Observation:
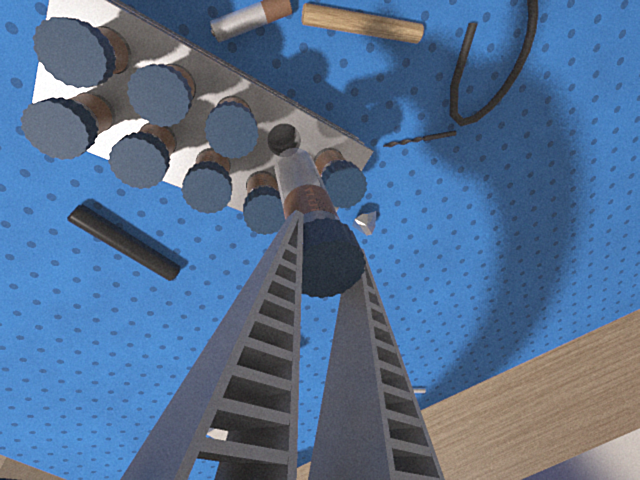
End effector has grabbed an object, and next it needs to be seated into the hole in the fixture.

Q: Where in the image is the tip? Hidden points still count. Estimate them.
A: (294, 166)
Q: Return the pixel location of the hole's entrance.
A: (284, 140)
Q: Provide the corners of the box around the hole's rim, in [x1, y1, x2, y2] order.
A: [267, 123, 300, 157]
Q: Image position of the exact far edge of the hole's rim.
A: (290, 155)
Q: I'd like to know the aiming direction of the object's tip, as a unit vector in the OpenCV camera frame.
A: [-0.19, -0.61, 0.77]
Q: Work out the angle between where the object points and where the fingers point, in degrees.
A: 22
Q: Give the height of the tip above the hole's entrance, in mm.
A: 43
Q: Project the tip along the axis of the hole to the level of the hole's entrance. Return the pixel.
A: (283, 141)
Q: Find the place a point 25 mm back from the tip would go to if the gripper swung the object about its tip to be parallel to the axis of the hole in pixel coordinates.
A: (302, 186)
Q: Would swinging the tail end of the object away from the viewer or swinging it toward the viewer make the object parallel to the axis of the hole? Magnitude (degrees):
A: 6 deg toward
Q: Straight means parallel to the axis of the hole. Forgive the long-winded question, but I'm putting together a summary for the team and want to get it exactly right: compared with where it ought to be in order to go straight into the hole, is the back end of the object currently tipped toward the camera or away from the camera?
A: Away
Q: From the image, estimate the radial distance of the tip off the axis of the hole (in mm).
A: 0
